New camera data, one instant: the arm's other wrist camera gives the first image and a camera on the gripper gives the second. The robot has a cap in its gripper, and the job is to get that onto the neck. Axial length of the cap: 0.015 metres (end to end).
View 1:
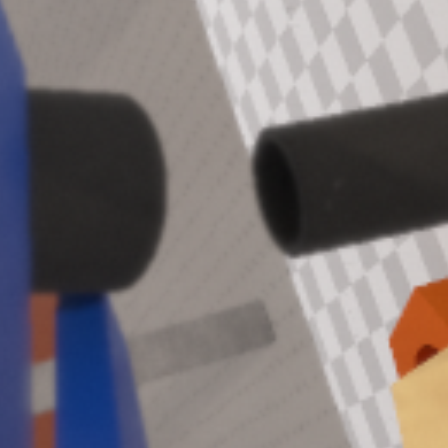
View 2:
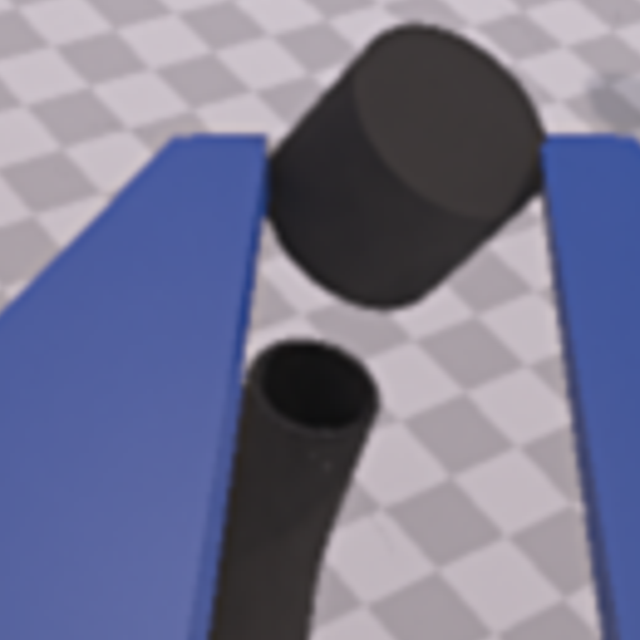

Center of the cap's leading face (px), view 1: (115, 190)
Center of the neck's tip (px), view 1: (277, 192)
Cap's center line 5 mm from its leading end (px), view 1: (65, 189)
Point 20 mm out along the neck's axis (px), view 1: (51, 239)
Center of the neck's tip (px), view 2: (314, 386)
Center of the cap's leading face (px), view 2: (355, 218)
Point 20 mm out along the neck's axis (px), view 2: (379, 203)
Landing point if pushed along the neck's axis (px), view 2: (318, 324)
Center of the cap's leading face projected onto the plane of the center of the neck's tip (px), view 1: (244, 165)
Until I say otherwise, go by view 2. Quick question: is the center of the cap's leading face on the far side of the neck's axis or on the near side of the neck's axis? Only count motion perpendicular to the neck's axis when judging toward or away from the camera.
Far side
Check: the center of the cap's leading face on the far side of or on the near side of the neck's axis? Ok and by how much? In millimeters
Far side, 6.7 mm
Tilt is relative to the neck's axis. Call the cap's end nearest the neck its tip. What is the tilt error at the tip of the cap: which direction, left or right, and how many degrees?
Left, 18°
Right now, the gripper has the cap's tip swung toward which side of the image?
Left
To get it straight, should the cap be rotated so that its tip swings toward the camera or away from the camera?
Toward the camera
